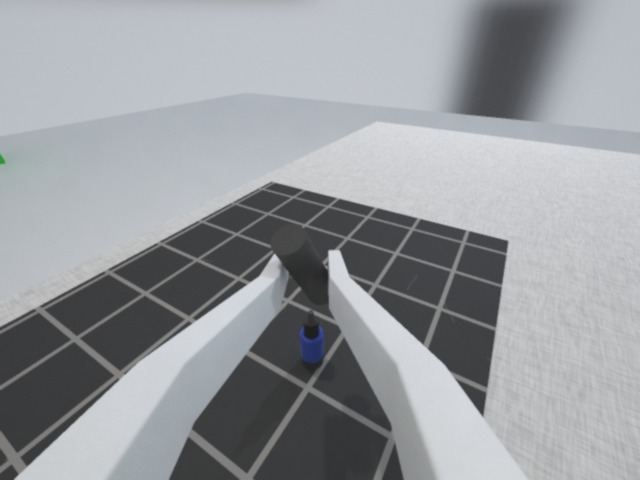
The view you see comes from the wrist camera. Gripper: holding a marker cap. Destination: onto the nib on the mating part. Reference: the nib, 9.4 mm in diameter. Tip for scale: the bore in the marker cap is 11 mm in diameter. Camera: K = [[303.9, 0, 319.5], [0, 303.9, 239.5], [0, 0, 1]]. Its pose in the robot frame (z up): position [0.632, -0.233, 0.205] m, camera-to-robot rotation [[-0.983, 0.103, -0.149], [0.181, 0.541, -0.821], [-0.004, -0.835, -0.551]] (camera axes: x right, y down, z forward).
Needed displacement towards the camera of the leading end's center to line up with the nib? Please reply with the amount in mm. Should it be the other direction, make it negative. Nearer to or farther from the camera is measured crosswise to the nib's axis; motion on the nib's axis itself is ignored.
-9.5
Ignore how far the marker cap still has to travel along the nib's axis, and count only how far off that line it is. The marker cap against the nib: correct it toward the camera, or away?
away
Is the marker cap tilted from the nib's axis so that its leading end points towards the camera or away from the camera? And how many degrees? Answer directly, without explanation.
away, 19.3°
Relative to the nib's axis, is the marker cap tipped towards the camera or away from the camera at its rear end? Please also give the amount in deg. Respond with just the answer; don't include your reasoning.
towards, 19.3°
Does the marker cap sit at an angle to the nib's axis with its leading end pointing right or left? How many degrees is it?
right, 17.3°
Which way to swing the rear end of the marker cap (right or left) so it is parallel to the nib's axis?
right
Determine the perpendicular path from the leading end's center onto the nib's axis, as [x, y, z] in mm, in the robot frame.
[4.2, -10.3, 0.0]
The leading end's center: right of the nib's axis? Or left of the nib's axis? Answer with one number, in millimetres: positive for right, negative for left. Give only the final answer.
5.8
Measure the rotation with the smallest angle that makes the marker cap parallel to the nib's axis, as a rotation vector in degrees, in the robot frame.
[16, -20, 0]
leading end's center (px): [321, 291]
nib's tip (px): [310, 311]
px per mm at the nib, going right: 1.8
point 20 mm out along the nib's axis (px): [310, 284]
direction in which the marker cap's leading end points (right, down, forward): [0.29, 0.57, 0.76]
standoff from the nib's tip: 23.8 mm
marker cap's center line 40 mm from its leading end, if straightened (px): [321, 218]
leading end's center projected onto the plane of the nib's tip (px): [321, 325]
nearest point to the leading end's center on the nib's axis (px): [309, 278]
